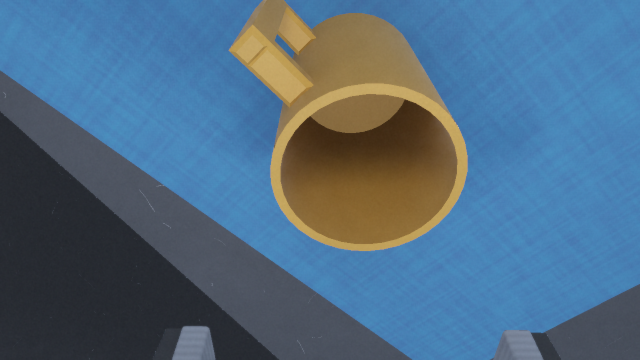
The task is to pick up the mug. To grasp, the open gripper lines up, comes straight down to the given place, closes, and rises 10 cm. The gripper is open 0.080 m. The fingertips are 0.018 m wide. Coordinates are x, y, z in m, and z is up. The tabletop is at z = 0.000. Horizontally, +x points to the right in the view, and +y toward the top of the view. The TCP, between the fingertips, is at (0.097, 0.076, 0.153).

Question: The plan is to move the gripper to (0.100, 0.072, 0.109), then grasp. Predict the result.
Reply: The fingers miss it, and close on air.
